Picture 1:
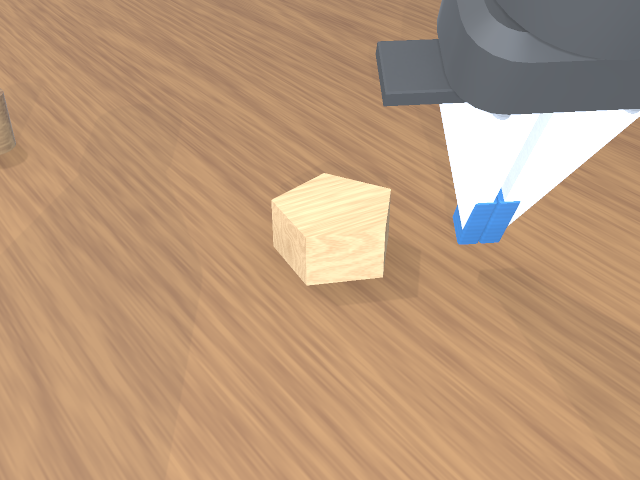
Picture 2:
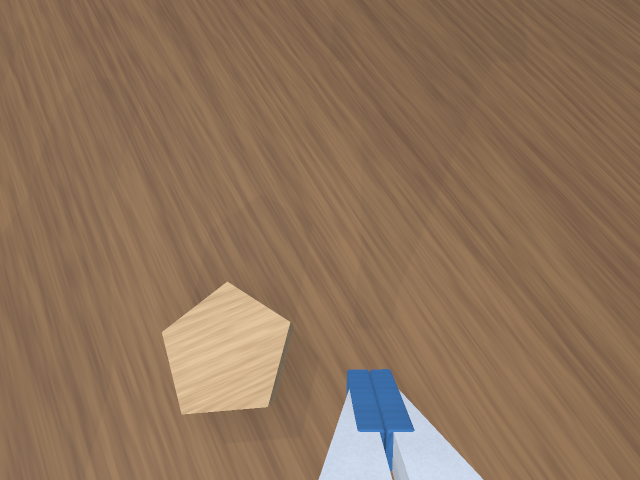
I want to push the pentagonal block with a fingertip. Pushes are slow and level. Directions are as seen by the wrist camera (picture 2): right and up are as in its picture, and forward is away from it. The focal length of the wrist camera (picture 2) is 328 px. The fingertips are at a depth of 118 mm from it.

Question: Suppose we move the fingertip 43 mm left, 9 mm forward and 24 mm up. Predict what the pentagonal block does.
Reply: It slides, and turns counterclockwise by about 25° (seen from above).
